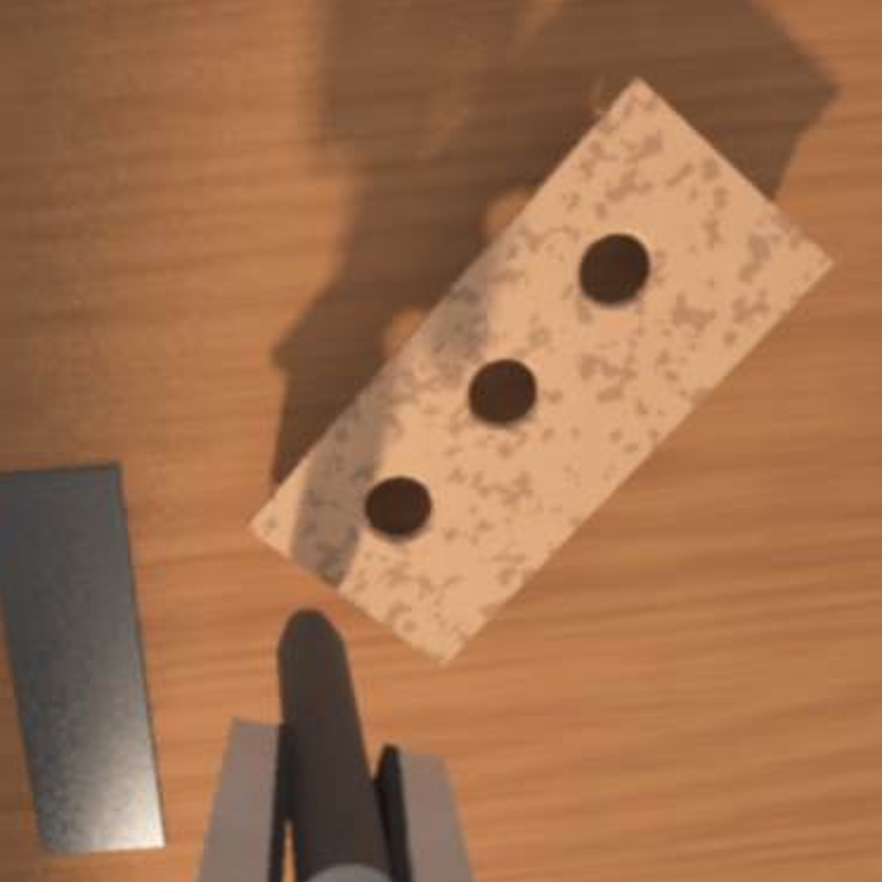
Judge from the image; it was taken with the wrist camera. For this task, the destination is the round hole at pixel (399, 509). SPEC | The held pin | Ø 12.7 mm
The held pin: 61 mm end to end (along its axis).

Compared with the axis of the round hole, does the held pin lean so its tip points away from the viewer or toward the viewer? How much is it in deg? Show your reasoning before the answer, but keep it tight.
If it were straight, the held pin would be seen about 34° from end-on
It's seen about 33° from end-on
Its rear end leans 34 - 33 = 1° toward the viewer, so its tip points away from the viewer
Final answer: Away, 1 degree
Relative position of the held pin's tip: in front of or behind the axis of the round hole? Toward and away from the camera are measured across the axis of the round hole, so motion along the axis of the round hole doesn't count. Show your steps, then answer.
Tip at (307, 628), round hole at (399, 509)
Gap along the axis ≈ 3.4 mm
Pushed straight in, it lands at (307, 618)
Its miss has a component of 95.7 px away from the viewer
Scale that way ≈ 4.66 px/mm
Offset = 95.7 / 4.66 = 20.5 mm
Final answer: Behind
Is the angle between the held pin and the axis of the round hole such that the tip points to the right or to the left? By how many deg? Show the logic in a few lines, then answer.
Tip at (307, 628)
50 mm back along its center line: (336, 836)
If it were straight, that would be at (315, 843)
The difference has a component of 21.8 px to the right
At about 7.29 px/mm, that's 21.8 / 7.29 = 3.0 mm
Its rear end leans asin(3.0 / 50) = 3° that way, so its tip points to the left
Final answer: Left, 3 degrees
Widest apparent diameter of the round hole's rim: 69 px
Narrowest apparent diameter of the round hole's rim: 62 px
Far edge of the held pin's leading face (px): (310, 648)
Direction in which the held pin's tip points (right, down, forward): [-0.11, -0.27, 0.96]
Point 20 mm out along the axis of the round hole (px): (413, 565)
